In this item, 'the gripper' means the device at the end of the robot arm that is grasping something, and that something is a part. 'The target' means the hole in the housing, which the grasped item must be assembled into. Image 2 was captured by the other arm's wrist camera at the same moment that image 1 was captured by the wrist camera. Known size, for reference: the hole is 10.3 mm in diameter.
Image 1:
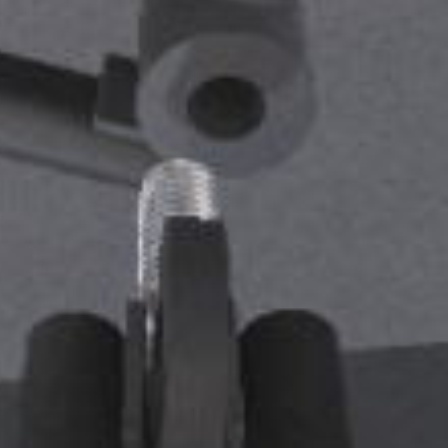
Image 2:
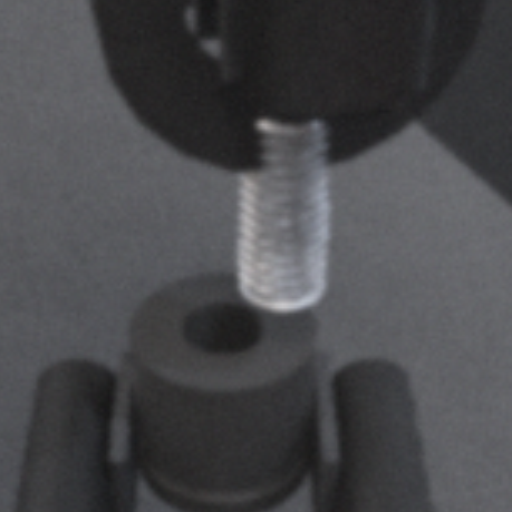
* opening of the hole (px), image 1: (226, 109)
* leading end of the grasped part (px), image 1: (180, 188)
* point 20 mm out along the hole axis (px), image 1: (231, 206)
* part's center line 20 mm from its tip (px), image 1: (181, 295)
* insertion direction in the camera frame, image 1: [0.00, -0.65, 0.76]
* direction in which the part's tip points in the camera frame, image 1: [0.00, -0.65, 0.76]
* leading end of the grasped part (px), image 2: (282, 285)
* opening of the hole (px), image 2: (223, 328)
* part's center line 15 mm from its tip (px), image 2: (285, 174)
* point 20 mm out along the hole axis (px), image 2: (221, 190)
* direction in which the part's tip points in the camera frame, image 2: [0.01, 0.78, 0.62]
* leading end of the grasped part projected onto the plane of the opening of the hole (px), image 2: (280, 349)
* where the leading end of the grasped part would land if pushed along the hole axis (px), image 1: (179, 143)

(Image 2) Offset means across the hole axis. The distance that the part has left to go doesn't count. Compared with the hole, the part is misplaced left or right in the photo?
Right

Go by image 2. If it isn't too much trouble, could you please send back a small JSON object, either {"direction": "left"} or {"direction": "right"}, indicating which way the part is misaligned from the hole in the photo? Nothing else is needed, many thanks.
{"direction": "right"}

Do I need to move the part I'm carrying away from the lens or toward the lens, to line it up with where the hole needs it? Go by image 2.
I need to move it away from the lens.

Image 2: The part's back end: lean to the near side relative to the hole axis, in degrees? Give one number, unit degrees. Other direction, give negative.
0
